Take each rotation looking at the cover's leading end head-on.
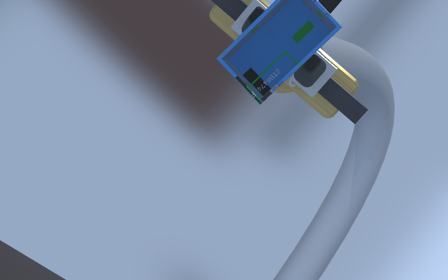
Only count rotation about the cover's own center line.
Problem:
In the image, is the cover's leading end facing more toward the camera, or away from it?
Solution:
toward

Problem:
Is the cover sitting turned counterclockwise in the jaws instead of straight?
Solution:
no
